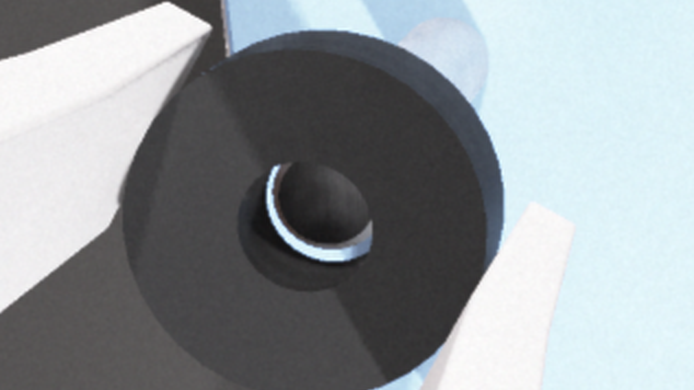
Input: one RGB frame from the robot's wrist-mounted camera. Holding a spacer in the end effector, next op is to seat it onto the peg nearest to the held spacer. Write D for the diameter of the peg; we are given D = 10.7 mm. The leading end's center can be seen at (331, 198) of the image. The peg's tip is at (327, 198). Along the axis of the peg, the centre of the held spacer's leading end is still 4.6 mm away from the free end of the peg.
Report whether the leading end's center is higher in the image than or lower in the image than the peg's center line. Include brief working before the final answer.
Leading end at (331, 198), peg at (327, 198)
Gap along the axis ≈ 4.6 mm
Pushed straight on, it lands at (344, 184)
Its miss has a component of 14.0 px up in the image
Scale that way ≈ 10.42 px/mm
Offset = 14.0 / 10.42 = 1.3 mm
Answer: Higher
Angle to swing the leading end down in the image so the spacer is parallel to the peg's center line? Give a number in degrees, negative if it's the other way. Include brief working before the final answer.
Leading end at (331, 198)
10 mm back along its center line: (299, 232)
If it were straight, that would be at (301, 234)
The difference has a component of 1.2 px up in the image
At about 11.24 px/mm, that's 1.2 / 11.24 = 0.1 mm
Its back end leans asin(0.1 / 10) = 1° that way, so its leading end points down in the image
Answer: -1
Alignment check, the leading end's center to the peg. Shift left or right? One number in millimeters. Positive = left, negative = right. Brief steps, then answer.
Leading end at (331, 198), peg at (327, 198)
Gap along the axis ≈ 4.6 mm
Pushed straight on, it lands at (344, 184)
Its miss has a component of 18.0 px right
Scale that way ≈ 10.86 px/mm
Offset = 18.0 / 10.86 = 1.7 mm
Answer: 1.7
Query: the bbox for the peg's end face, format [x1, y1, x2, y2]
[278, 151, 375, 244]
